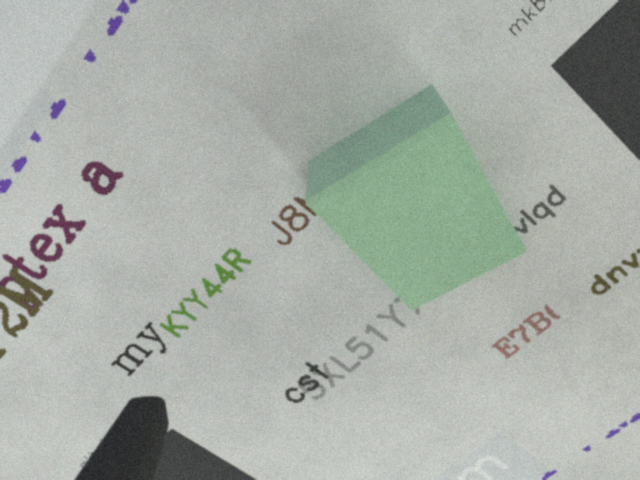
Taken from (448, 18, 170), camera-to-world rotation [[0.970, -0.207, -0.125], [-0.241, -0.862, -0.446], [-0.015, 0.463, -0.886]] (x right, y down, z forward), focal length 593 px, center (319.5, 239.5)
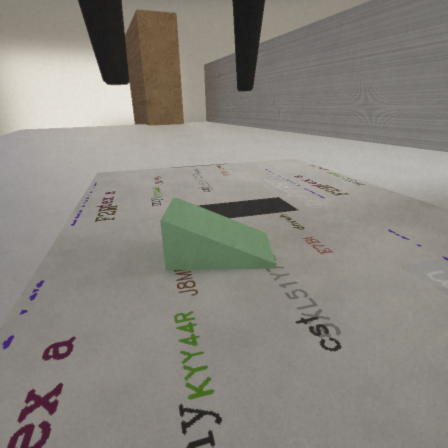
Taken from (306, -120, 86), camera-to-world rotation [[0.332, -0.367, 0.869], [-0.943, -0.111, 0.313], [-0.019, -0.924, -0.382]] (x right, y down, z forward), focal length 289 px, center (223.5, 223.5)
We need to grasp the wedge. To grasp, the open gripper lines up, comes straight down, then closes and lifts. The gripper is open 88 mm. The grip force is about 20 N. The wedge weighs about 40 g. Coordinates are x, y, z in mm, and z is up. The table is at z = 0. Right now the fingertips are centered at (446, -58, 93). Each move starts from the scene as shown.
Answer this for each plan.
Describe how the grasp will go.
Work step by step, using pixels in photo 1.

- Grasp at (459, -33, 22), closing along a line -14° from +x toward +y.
Open fingertips: (248, 134) and (593, 133)
Their height above the table: 22 mm
Way in: clear.
The fingers overlap it by 8 mm from their tips.
They meet a corner or a slope.
That's too steep for friction to hold.
Answer: It slips out as the fingers close.

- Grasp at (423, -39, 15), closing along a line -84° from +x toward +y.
Open fingertips: (229, 20) and (343, 302)
Their height above the table: 15 mm
Way in: clear.
The fingers overlap it by 15 mm from their tips.
They only catch its edge, so the first finger pushes it aside.
Answer: A finger catches its edge, and pushes it aside.

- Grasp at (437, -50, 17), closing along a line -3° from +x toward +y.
Open fingertips: (198, 226) and (508, 176)
Their height above the table: 17 mm
Way in: clear.
The fingers overlap it by 12 mm from their tips.
Width at the pads: 47 mm
Once gripped, the pads press on it about 20° from head-on.
Weight: about 40 g
Center of mass: (410, 197), 7 mm horizontally from the middle of where it's gripped
The pads can hold that.
Answer: It's held firmly, and lifts cleanly.
